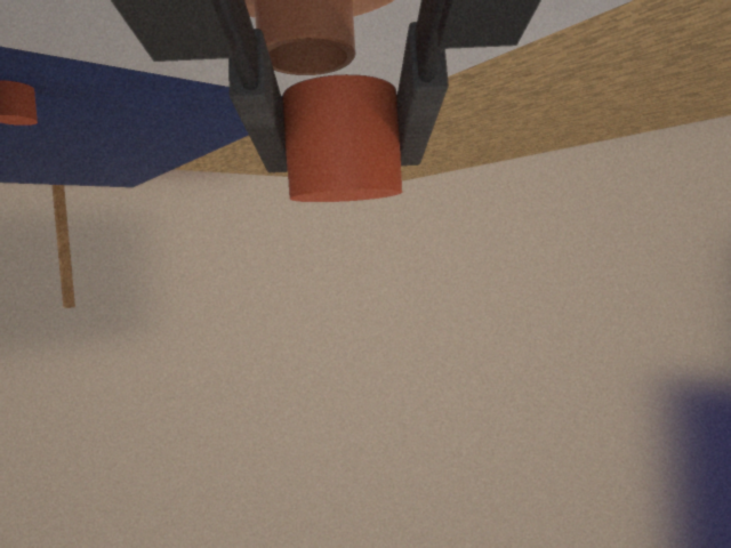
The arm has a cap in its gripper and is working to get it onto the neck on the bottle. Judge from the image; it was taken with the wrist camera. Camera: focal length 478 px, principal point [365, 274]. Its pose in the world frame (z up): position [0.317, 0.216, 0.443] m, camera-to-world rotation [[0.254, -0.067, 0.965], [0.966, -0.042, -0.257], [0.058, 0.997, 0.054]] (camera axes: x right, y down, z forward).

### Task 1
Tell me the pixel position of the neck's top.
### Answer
[307, 58]
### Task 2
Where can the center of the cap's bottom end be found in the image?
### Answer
[339, 94]
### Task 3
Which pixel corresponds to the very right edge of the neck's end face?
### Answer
[353, 56]
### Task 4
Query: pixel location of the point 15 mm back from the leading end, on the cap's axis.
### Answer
[343, 151]
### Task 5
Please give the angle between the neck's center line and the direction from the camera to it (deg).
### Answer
69
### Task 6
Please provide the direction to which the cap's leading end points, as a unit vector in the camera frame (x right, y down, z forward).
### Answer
[-0.06, -1.00, -0.06]
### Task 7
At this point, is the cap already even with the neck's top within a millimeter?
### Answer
No
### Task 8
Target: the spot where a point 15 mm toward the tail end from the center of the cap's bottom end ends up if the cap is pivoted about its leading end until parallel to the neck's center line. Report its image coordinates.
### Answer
[343, 151]
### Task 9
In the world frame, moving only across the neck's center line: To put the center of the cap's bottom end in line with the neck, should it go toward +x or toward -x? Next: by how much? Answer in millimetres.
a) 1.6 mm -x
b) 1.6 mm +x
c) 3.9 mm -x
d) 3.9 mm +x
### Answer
c
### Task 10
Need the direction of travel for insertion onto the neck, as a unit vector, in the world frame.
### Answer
[0.00, 0.00, -1.00]
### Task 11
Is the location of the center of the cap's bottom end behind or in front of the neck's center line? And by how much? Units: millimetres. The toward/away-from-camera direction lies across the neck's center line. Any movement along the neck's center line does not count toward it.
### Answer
1.5 mm behind
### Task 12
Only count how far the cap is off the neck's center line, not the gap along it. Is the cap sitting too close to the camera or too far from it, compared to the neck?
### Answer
Too far
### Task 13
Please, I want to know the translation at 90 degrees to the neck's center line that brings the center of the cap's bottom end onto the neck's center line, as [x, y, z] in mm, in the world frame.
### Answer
[-3.9, -7.0, 0.0]
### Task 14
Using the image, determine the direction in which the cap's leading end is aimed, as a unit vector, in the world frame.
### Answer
[-0.01, 0.00, -1.00]
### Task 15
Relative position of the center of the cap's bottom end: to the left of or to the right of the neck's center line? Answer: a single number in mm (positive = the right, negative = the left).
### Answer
7.9
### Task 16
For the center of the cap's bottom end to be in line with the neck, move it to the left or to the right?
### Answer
Left
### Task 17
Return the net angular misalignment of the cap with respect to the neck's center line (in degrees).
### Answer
1
